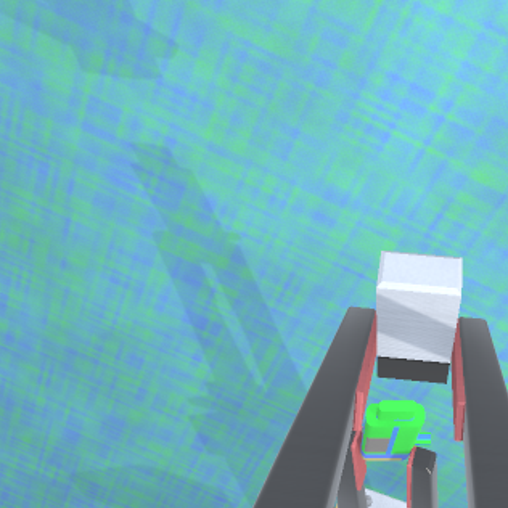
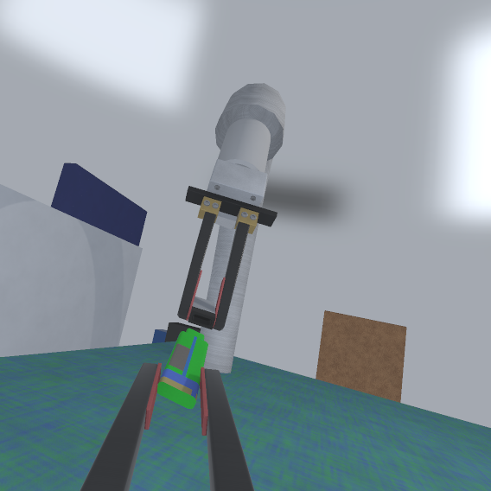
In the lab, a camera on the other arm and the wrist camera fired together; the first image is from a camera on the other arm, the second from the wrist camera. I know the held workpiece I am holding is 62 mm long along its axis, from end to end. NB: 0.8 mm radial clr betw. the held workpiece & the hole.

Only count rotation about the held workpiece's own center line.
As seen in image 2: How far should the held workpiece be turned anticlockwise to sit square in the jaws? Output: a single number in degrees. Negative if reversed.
17.5
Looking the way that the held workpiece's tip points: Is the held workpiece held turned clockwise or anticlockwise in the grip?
clockwise
